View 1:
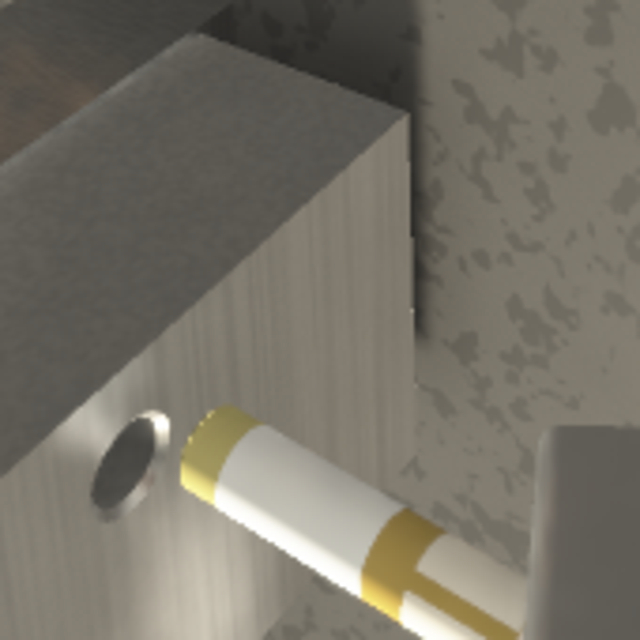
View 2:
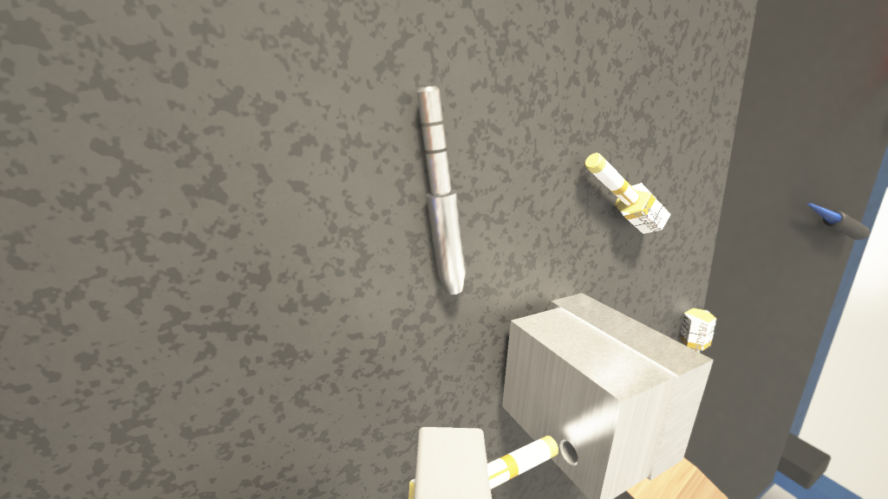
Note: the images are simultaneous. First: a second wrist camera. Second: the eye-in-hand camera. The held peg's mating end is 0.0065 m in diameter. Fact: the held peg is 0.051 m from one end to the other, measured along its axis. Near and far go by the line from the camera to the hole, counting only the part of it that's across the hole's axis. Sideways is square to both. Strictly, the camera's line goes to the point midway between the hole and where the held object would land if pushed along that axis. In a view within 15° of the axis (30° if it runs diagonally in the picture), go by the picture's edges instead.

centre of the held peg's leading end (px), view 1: (205, 443)
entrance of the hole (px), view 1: (131, 466)
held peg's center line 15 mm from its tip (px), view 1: (357, 535)
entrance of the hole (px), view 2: (568, 452)
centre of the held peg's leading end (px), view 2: (552, 445)
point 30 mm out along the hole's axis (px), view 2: (495, 489)
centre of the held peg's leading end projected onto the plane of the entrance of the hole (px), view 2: (558, 441)
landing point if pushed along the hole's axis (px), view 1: (174, 427)

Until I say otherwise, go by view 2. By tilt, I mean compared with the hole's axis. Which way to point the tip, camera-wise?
Toward the camera.

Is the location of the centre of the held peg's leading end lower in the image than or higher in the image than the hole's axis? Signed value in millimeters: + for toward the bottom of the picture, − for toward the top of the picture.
-4.1

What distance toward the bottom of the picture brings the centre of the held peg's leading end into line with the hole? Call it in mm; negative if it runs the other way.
4.1

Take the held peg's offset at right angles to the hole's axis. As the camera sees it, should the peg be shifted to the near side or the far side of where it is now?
the near side

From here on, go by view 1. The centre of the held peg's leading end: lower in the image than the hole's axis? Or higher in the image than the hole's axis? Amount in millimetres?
3.7 mm higher

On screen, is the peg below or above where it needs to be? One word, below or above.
above
